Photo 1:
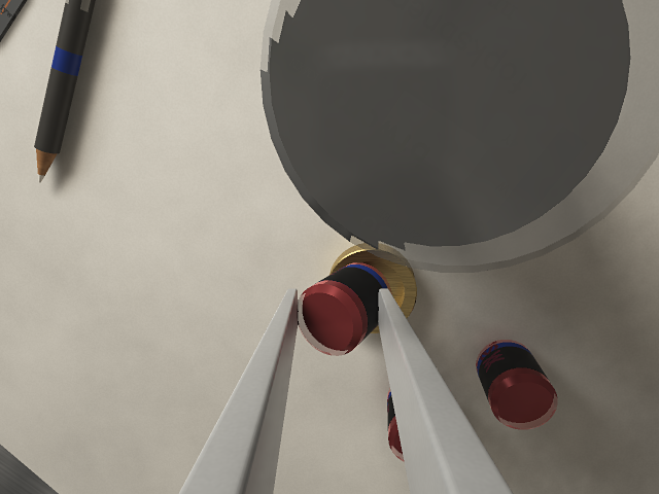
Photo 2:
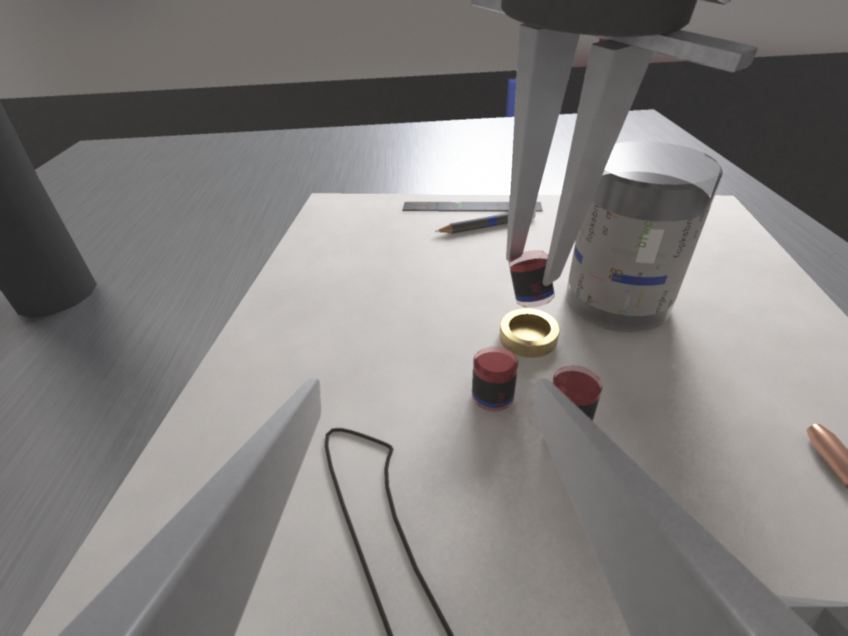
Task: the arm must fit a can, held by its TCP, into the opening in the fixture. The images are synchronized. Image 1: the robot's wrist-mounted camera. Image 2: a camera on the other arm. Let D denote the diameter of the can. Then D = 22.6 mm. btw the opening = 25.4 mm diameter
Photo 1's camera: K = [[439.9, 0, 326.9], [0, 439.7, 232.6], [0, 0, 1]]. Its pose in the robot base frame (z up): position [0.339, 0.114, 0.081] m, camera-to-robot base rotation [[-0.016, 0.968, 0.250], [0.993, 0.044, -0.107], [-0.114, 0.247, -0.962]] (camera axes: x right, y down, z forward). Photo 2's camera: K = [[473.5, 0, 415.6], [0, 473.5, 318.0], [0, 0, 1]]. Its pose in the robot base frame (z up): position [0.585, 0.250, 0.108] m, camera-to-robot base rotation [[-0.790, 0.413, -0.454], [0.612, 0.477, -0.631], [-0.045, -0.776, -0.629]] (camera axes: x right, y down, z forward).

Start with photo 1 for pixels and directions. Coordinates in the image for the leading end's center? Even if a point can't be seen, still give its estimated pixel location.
[364, 292]
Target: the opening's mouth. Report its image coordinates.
[371, 292]
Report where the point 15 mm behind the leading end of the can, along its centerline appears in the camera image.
[345, 307]
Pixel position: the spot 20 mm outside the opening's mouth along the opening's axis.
[369, 314]
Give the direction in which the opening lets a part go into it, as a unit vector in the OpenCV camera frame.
[0.11, -0.25, 0.96]
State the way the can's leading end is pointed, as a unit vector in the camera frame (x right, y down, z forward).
[0.48, -0.20, 0.86]
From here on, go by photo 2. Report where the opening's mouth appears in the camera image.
[529, 326]
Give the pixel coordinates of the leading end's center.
[535, 301]
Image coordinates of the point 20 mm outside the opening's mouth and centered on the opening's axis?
[533, 299]
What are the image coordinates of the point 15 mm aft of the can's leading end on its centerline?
[531, 277]
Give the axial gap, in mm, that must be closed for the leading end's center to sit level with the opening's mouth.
14.6 mm
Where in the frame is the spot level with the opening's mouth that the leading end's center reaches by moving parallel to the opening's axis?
[533, 320]
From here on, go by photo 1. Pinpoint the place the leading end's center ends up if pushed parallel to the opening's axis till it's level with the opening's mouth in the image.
[365, 278]
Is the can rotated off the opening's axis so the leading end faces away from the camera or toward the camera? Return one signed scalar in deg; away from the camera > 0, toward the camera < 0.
0
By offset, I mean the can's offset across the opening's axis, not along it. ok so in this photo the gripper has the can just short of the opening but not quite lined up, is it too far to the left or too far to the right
too far to the left
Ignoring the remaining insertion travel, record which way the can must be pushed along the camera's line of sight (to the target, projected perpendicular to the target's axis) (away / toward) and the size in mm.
Away, 5.7 mm
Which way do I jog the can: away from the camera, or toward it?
away
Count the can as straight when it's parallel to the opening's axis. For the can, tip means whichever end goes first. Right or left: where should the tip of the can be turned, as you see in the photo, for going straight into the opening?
left
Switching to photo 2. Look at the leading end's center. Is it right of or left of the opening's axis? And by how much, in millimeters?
1.5 mm right
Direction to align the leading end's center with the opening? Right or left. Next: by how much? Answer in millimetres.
1.5 mm left
